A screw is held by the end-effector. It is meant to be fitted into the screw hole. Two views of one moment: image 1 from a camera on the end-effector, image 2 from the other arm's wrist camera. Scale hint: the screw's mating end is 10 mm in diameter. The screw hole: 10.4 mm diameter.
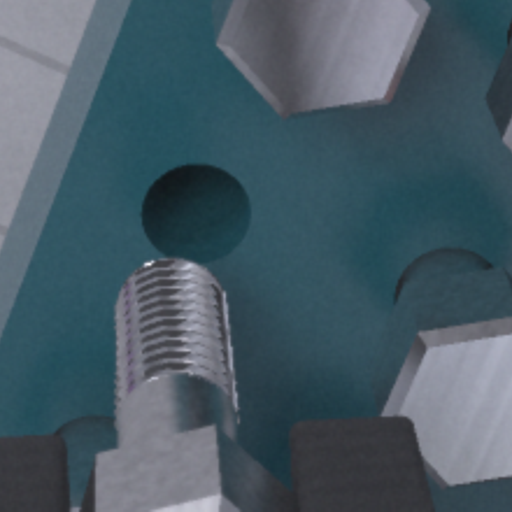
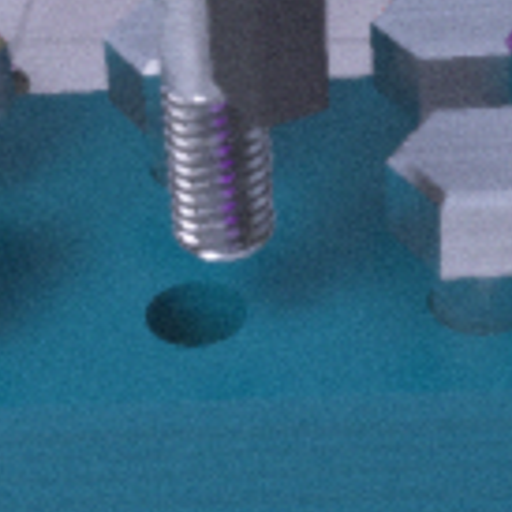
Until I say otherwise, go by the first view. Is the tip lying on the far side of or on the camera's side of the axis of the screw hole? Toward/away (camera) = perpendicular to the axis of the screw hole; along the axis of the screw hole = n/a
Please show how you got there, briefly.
The first view: tip at (170, 304), screw hole at (196, 214)
The second view: tip at (224, 232), screw hole at (196, 313)
Let g be the gap along the axis, d the offset away from the first view's camera, and s the offset to the right in the first view
s ≈ -2.9 mm
In the first view it looks 7.6 mm out along the axis: 0.48 g + 0.88 d + 0.01 s = 7.6
In the second view it looks 7.6 mm out along the axis: 0.78 g + 0.22 d + 0.59 s = 7.6
Solving: g = 11.2 mm, d = 2.6 mm
So: Far side
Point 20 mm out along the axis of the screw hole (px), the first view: (205, 330)
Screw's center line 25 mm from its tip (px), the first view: (180, 478)
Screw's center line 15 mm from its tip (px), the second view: (215, 102)
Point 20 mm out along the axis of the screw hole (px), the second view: (182, 150)
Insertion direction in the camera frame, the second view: [0.12, 0.81, 0.58]
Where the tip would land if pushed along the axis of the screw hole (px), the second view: (230, 322)
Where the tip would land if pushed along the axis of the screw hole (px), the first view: (167, 240)
